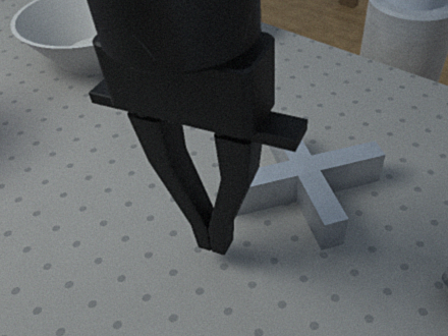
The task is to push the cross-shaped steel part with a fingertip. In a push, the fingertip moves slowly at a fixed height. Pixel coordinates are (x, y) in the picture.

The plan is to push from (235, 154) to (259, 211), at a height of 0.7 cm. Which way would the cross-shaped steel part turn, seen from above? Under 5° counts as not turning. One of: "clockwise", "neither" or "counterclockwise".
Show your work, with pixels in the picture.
In the picture, it goes mostly down.
The center of mass is at (303, 178). Projected to the push's height, it's at (303, 184).
The push's line passes left of the center of mass.
Pushing down, left of the center of mass, turns it counterclockwise.
Answer: counterclockwise
